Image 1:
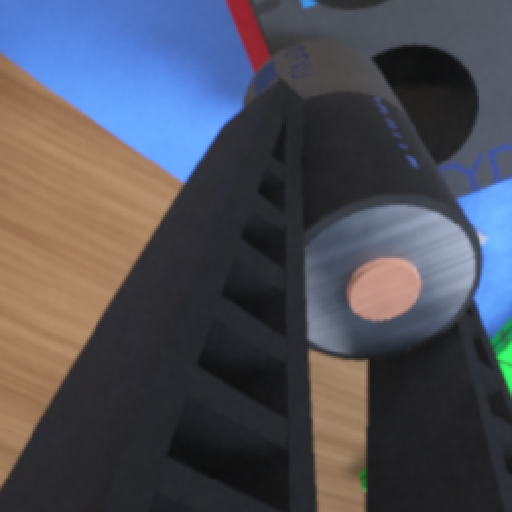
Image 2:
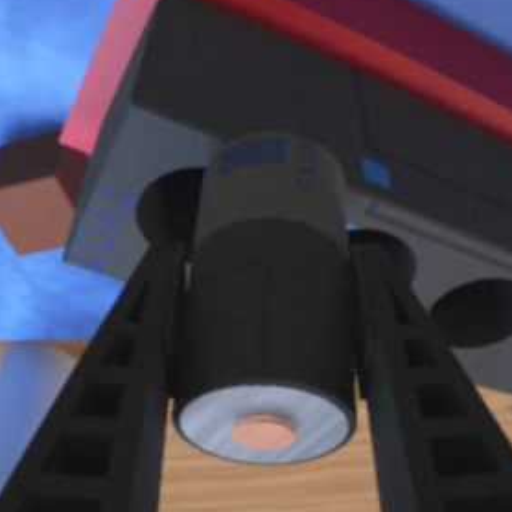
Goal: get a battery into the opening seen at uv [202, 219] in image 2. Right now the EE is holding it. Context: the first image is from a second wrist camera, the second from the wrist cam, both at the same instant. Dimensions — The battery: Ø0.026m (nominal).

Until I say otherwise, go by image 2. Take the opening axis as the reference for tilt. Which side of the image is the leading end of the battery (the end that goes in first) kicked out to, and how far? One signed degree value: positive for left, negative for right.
-2°

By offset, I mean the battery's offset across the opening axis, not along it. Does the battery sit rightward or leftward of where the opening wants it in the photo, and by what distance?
Rightward, 13 mm

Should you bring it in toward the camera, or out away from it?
Out away from it

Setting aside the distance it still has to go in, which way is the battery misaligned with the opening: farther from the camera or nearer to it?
Nearer

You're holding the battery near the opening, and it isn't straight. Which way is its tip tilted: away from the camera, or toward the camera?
toward

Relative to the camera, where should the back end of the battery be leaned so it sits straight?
Toward the camera
